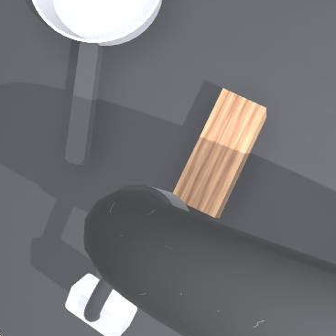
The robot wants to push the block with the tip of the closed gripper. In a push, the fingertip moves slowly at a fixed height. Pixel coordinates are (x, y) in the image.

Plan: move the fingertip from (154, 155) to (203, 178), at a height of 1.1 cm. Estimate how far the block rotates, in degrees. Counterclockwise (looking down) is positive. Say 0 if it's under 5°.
25
